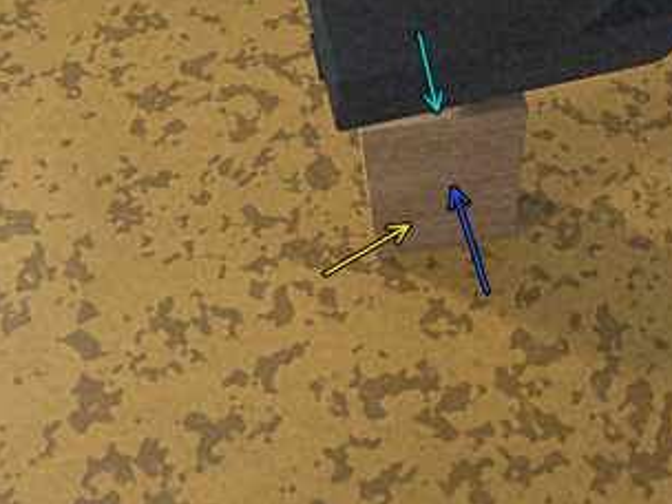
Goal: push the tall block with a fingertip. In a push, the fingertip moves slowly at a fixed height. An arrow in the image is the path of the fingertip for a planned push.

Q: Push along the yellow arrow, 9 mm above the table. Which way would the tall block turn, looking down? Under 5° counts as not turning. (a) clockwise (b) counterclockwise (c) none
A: c
